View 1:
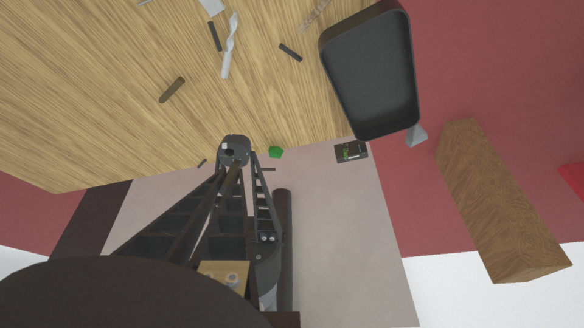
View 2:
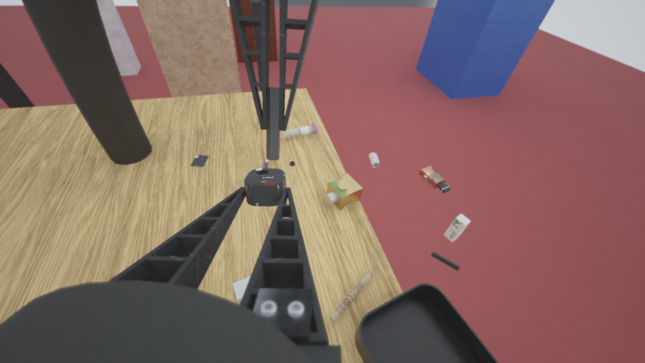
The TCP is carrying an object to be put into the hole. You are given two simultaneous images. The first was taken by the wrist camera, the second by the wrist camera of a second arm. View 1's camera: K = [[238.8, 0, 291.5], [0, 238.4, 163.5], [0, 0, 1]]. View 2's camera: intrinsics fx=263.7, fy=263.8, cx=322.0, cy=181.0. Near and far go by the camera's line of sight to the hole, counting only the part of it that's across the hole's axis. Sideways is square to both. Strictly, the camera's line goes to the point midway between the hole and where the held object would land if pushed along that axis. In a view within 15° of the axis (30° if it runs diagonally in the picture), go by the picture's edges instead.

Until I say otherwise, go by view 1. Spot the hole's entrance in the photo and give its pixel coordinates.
(229,152)
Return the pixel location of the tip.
(237,163)
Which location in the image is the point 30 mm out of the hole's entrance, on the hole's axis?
(218,174)
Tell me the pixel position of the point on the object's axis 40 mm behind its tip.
(224,190)
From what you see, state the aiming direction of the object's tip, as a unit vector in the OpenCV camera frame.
[-0.02, -0.42, 0.91]
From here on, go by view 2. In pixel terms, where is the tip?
(273,159)
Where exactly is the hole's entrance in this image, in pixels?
(262,172)
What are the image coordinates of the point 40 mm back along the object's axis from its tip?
(273,90)
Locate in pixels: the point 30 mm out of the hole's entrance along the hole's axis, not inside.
(257,126)
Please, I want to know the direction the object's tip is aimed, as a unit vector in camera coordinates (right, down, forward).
[-0.06, 0.95, 0.29]
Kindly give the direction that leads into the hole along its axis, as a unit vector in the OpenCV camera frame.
[-0.01, 0.90, 0.44]
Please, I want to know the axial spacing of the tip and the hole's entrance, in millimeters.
10.5 mm
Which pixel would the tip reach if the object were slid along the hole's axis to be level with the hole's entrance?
(274,174)
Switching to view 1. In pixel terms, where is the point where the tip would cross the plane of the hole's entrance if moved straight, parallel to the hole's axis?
(240,156)
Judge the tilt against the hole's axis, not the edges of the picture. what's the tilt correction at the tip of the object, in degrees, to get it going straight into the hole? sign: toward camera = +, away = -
+9°
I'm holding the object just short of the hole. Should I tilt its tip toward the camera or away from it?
Toward the camera.
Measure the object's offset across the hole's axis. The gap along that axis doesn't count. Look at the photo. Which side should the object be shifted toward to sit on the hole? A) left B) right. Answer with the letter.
A
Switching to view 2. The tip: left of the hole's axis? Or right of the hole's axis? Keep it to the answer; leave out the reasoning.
right
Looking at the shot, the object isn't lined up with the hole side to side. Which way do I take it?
Left
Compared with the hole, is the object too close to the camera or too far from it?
Too close
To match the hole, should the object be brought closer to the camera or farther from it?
Farther
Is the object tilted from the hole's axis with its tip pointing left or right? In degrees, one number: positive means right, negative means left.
-5
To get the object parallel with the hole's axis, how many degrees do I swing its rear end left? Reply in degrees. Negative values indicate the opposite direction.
5
